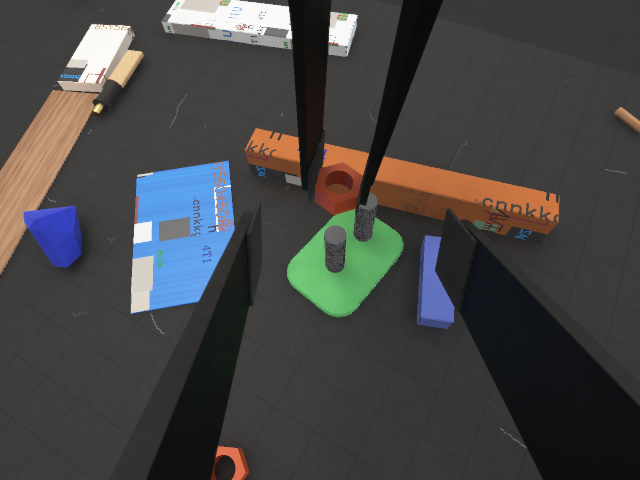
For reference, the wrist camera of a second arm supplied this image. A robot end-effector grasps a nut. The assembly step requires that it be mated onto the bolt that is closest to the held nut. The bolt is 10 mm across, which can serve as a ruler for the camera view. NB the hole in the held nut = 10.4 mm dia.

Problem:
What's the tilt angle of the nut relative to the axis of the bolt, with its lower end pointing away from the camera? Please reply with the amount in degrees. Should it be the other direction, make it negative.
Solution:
1
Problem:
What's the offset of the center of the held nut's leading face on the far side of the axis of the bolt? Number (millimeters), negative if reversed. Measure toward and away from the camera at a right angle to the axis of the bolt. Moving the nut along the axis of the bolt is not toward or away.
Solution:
2.6
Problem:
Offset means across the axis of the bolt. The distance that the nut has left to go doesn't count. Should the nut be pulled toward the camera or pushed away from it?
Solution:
pulled
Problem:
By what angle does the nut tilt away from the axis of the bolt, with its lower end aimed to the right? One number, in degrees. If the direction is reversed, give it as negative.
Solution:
-3
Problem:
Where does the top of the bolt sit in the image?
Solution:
[335, 234]
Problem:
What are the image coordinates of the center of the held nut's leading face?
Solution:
[337, 195]
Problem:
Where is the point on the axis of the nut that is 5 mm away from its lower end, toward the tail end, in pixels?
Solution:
[338, 187]
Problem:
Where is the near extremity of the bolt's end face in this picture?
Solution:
[335, 244]
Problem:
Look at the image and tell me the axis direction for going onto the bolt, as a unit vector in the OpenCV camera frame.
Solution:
[0.03, 0.48, 0.88]
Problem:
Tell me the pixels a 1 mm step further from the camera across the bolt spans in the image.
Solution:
2.0
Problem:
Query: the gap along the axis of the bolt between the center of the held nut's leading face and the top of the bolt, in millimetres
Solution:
26.1
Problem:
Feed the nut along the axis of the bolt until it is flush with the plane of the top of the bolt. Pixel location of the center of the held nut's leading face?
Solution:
[337, 229]
